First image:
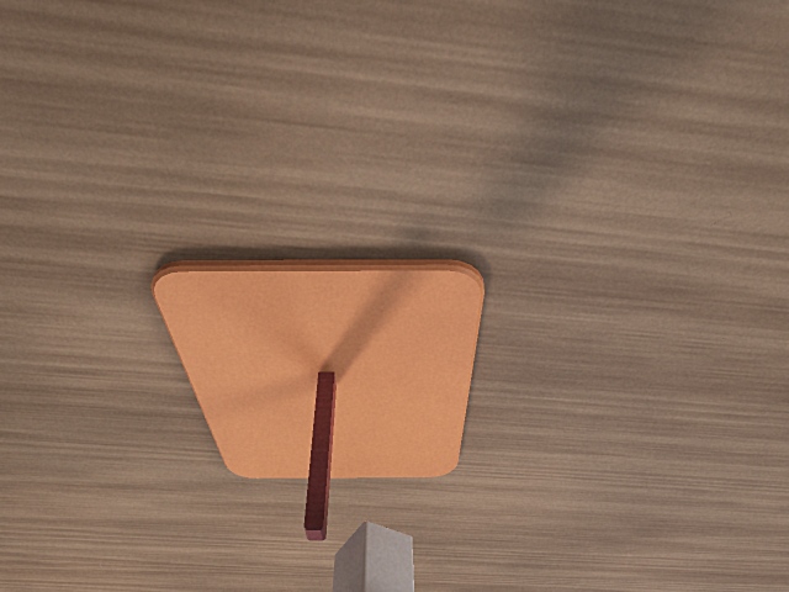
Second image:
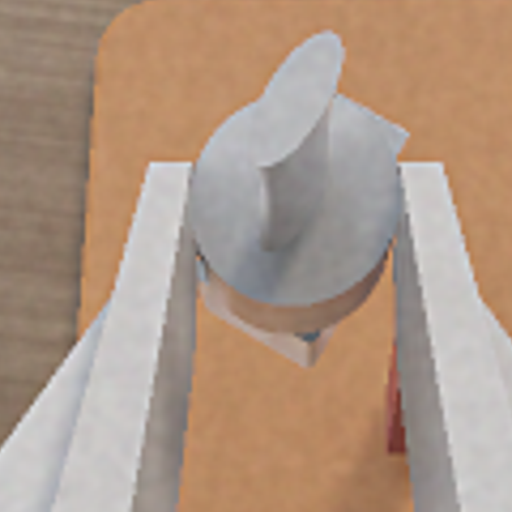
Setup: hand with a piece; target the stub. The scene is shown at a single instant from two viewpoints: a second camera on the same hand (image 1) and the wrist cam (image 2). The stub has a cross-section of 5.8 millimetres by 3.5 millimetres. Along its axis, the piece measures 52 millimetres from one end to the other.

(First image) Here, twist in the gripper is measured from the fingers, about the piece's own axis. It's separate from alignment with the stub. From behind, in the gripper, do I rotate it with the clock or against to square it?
against
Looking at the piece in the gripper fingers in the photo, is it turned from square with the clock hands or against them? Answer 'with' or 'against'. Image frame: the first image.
with
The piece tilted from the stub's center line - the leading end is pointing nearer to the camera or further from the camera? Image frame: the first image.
further
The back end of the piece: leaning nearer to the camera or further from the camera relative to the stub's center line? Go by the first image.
nearer
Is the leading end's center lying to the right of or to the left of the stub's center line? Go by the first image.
right
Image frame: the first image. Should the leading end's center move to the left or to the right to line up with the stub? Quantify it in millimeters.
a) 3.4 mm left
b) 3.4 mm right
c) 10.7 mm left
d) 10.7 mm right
c
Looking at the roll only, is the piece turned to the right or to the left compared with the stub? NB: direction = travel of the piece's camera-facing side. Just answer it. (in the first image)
right
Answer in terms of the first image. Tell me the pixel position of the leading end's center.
(373, 545)
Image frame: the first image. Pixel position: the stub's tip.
(314, 535)
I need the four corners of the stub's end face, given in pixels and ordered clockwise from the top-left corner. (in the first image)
(306, 530), (320, 530), (322, 540), (309, 540)
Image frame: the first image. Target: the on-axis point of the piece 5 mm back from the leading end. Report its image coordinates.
(372, 570)
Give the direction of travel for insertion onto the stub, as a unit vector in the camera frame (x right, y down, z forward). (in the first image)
[-0.01, -0.75, 0.67]
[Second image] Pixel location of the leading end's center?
(295, 271)
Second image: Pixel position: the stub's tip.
(430, 283)
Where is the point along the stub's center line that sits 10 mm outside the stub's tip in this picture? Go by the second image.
(439, 230)
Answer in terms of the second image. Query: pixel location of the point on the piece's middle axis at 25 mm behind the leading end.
(295, 206)
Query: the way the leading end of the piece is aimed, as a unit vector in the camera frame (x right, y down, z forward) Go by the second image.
[0.00, 0.33, 0.95]
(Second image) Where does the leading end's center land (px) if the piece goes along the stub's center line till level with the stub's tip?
(295, 280)
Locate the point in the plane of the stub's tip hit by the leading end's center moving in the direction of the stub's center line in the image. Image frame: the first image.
(373, 535)
